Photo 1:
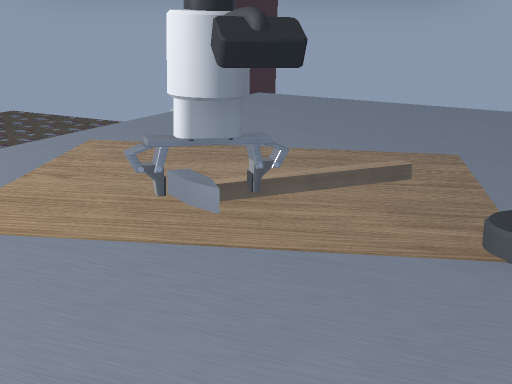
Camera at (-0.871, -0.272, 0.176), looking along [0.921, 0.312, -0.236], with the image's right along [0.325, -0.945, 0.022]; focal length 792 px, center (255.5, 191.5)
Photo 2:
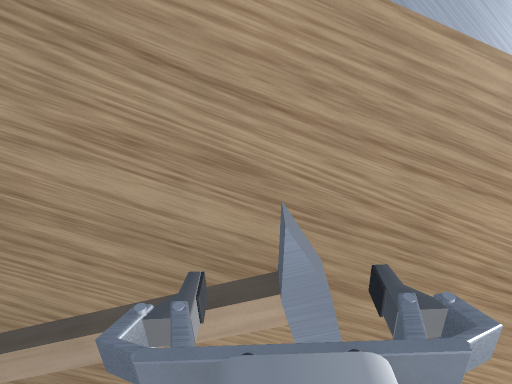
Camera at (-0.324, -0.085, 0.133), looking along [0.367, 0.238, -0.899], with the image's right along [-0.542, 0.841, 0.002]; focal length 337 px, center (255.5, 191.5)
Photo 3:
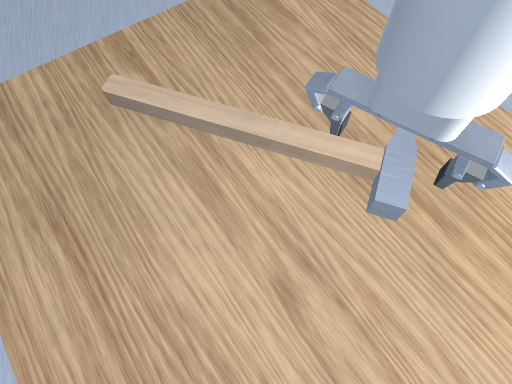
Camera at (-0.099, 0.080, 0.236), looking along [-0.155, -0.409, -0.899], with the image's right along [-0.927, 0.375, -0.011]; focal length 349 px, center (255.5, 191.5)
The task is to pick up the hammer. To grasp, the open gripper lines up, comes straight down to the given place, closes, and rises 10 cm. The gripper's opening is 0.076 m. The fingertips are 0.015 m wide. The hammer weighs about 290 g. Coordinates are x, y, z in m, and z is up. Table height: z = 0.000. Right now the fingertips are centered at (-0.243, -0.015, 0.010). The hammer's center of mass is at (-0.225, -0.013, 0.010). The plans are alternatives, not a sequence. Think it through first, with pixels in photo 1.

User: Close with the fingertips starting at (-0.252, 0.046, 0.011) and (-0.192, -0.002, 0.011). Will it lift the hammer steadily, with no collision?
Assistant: Open fingertips: (140, 187) and (215, 178)
Their height above the table: 0.011 m
Way in: clear.
The fingers overlap it by 0.011 m from their tips.
Width at the pads: 0.021 m
Once gripped, the pads press on it head-on.
Weight: about 290 g
Center of mass: (213, 187), 0.035 m horizontally from the middle of where it's gripped
The pads can hold that.
Answer: Yes

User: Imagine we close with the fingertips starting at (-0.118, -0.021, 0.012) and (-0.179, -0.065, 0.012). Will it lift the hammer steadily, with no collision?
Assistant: Open fingertips: (259, 164) and (283, 180)
Their height above the table: 0.012 m
Way in: a finger hits the hammer at (276, 177).
Answer: No.

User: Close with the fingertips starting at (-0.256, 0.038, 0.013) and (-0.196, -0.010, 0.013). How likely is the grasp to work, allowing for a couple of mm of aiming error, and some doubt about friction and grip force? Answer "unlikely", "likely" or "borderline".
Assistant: Open fingertips: (147, 186) and (221, 177)
Their height above the table: 0.013 m
Way in: clear.
The fingers overlap it by 0.009 m from their tips.
Width at the pads: 0.022 m
Once gripped, the pads press on it head-on.
Weight: about 290 g
Center of mass: (213, 187), 0.027 m horizontally from the middle of where it's gripped
The pads can hold that.
Answer: likely
